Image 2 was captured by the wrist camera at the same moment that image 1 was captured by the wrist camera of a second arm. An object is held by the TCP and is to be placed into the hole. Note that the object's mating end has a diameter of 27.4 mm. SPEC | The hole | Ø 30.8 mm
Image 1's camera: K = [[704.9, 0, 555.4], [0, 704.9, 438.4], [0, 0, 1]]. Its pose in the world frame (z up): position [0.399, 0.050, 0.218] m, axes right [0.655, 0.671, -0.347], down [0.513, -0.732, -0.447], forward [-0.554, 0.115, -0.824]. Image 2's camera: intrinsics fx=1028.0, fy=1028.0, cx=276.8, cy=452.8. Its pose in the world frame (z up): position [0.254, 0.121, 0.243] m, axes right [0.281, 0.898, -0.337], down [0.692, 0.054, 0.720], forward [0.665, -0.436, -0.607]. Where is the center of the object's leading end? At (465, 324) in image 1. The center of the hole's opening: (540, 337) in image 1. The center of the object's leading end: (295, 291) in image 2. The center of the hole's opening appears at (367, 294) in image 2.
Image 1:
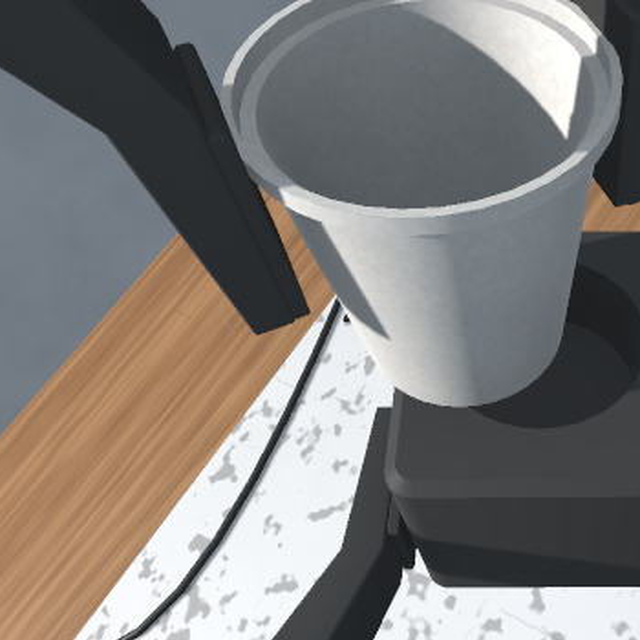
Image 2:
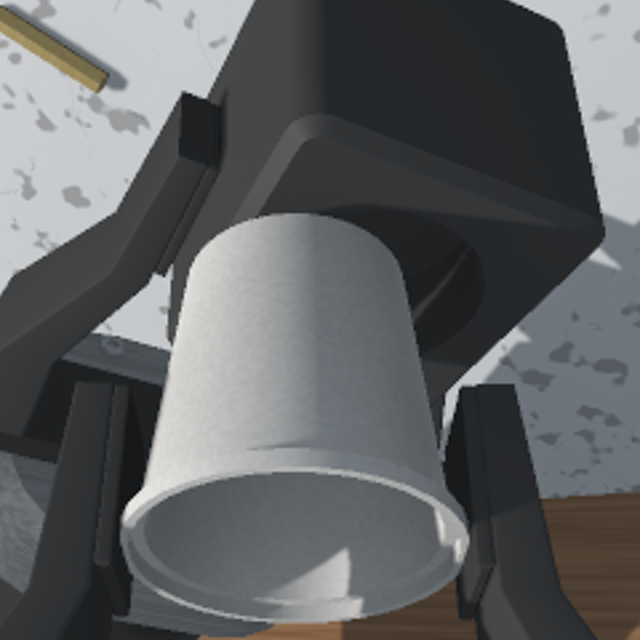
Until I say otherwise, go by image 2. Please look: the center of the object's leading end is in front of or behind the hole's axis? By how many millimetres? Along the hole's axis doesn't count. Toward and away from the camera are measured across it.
in front, 4.7 mm
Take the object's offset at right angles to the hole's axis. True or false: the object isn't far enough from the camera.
True
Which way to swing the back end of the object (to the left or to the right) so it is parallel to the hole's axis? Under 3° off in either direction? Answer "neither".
neither
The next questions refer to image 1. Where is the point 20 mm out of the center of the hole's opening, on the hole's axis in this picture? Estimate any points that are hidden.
(538, 234)
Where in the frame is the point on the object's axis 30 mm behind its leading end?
(435, 141)
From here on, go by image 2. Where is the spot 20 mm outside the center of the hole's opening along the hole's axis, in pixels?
(372, 420)
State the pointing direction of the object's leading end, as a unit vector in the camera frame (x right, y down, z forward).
[0.01, -0.85, 0.53]
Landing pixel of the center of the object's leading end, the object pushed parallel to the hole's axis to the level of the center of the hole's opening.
(295, 271)
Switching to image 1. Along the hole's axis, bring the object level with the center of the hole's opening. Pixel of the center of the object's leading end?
(468, 338)
